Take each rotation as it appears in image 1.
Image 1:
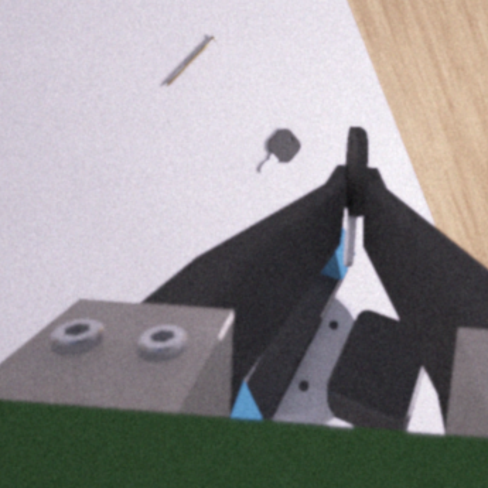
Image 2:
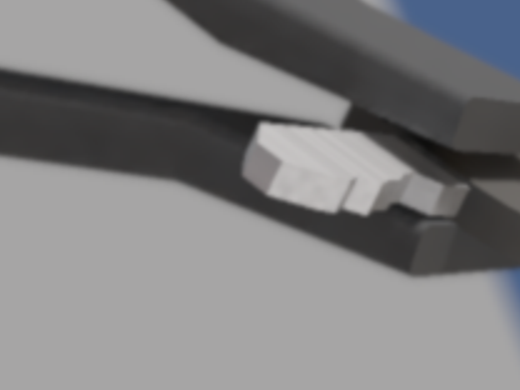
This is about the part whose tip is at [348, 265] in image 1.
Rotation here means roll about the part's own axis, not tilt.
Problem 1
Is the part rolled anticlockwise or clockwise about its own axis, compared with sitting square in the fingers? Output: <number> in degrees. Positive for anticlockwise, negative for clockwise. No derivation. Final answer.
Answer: 9.0
